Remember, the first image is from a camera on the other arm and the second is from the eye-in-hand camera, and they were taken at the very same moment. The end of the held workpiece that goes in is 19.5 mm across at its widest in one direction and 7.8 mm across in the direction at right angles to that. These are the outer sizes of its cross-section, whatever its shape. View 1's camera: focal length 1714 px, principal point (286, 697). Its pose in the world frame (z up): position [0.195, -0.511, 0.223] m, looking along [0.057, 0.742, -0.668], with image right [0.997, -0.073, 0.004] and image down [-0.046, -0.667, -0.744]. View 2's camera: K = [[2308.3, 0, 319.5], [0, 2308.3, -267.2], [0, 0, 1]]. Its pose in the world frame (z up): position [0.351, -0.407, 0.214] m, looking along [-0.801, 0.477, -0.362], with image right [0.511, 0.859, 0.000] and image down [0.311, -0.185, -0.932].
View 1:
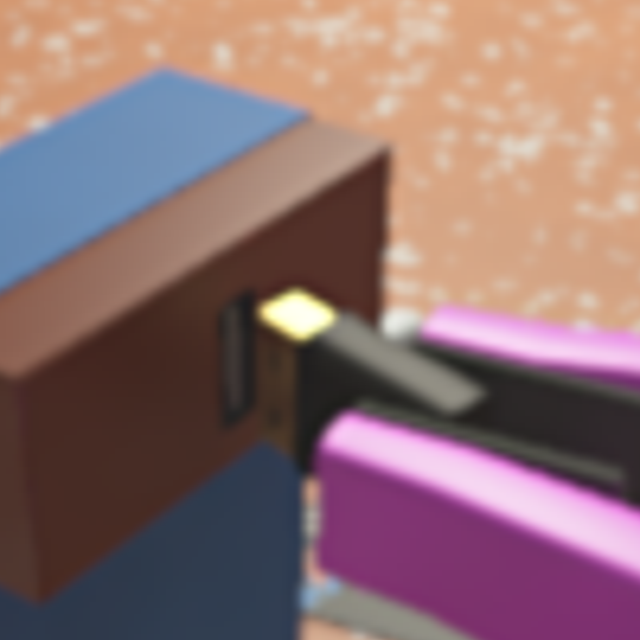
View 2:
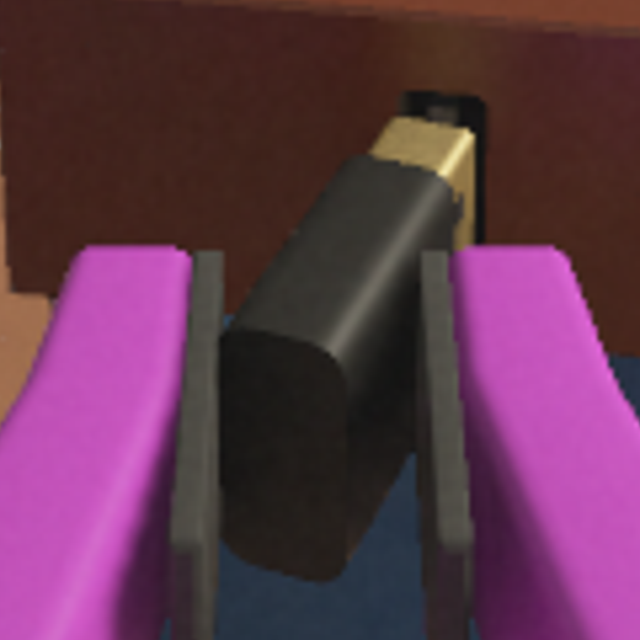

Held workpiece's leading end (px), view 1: (278, 368)
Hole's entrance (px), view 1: (238, 360)
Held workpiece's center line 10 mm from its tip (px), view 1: (329, 399)
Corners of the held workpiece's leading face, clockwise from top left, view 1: (256, 313), (301, 293), (299, 420), (257, 441)
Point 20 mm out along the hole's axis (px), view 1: (359, 408)
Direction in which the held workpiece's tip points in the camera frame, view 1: [-0.67, -0.50, 0.55]
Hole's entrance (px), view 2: (440, 189)
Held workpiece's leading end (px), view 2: (430, 219)
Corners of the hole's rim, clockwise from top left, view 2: (397, 88), (488, 96), (482, 286), (394, 278)
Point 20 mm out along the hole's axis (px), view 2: (411, 321)
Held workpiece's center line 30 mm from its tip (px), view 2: (299, 427)
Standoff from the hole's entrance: 6.9 mm
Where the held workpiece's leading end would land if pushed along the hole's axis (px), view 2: (440, 177)
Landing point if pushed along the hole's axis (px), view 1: (237, 353)
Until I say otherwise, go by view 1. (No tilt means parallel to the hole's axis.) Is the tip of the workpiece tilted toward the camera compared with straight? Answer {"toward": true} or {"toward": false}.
{"toward": false}
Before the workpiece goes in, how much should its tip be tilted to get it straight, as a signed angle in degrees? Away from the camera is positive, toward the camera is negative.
-10°
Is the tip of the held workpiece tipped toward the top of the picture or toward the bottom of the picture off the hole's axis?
Up
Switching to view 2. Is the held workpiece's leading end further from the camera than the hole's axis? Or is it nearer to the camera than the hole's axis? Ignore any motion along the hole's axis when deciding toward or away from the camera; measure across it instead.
Nearer
